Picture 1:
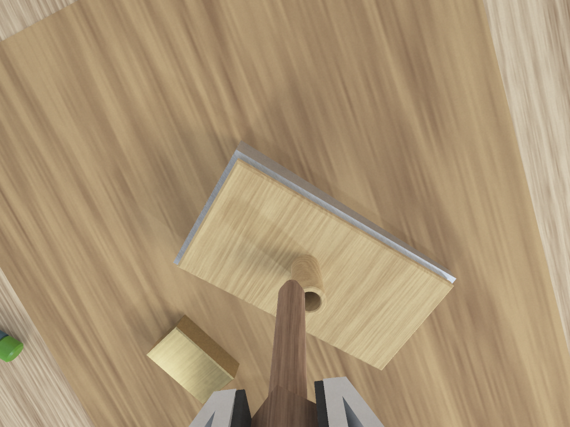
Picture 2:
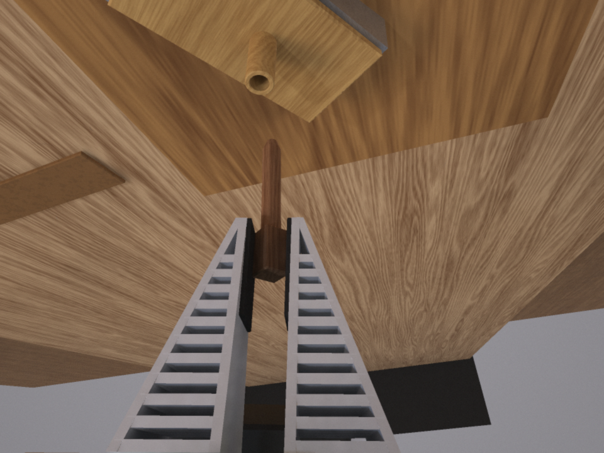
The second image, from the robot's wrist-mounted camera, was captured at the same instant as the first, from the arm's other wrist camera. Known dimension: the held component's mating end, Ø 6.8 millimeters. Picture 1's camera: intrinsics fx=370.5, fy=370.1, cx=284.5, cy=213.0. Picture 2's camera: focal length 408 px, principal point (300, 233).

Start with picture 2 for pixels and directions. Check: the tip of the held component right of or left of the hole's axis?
right

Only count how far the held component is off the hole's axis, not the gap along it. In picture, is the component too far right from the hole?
Yes

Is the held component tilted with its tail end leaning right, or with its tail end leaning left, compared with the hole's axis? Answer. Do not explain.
right

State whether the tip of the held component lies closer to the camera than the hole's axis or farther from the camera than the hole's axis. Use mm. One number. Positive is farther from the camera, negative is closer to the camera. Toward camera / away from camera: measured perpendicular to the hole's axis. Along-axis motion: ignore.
14.4

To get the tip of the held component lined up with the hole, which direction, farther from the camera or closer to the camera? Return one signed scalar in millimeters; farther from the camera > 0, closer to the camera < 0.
-14.4
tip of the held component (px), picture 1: (291, 286)
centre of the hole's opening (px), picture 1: (309, 302)
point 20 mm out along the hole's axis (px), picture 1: (314, 344)
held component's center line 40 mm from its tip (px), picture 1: (287, 412)
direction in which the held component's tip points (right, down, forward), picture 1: [0.04, -0.34, 0.94]
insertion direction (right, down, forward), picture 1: [0.00, -0.33, 0.94]
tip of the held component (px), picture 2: (271, 142)
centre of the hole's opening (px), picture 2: (259, 83)
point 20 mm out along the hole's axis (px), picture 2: (256, 123)
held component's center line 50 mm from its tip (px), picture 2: (270, 259)
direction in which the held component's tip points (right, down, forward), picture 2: [-0.03, -0.86, 0.50]
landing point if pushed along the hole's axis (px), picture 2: (273, 114)
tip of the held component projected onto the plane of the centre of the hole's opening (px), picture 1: (290, 261)

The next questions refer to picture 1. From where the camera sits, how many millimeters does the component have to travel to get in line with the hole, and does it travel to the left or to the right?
4.7 mm, to the right

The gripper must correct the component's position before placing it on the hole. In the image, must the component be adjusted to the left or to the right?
To the right
